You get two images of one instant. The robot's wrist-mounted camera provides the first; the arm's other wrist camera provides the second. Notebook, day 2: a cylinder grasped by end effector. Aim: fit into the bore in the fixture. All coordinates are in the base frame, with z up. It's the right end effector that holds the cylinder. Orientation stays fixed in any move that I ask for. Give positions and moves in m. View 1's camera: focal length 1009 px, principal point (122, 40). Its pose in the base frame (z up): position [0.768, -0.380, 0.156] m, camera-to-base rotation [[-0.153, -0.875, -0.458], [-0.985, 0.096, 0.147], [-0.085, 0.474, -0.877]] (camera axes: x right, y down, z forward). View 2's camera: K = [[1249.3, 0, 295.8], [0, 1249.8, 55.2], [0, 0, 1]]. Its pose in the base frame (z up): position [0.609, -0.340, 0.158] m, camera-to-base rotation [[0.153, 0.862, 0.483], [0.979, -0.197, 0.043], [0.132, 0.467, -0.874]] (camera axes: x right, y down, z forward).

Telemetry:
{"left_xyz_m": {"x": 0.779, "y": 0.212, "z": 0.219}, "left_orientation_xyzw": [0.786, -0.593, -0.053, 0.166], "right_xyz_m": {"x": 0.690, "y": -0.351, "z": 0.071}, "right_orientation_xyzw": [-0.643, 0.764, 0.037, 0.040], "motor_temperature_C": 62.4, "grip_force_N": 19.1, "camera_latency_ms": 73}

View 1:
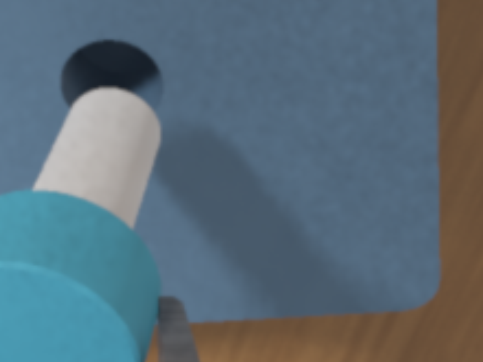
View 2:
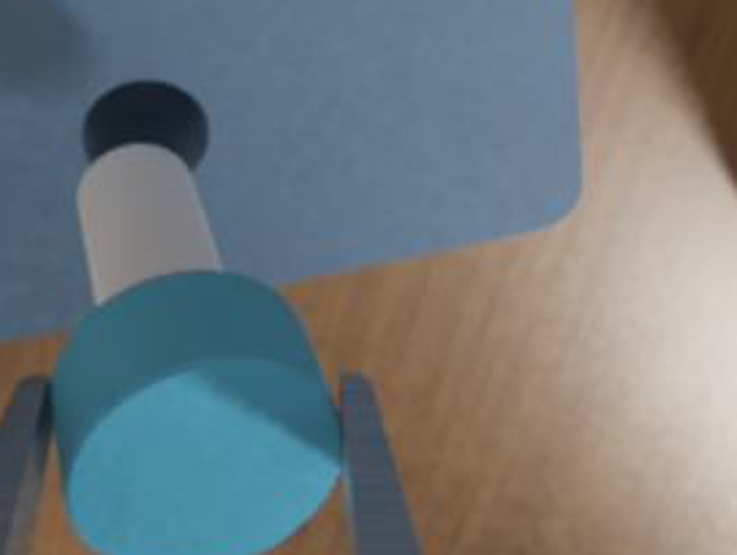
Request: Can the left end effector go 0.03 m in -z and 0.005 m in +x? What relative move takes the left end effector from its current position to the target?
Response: {"x": 0.005, "y": 0.000, "z": -0.030}

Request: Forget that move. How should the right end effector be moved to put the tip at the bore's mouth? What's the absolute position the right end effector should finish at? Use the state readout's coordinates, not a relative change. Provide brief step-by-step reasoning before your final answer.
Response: Now at {"x": 0.690, "y": -0.351, "z": 0.071}
Move by {"x": 0.000, "y": 0.002, "z": -0.013}
x: 0.690 + 0.000 = 0.690
y: -0.351 + 0.002 = -0.349
z: 0.071 - 0.013 = 0.058
Answer: {"x": 0.690, "y": -0.349, "z": 0.058}
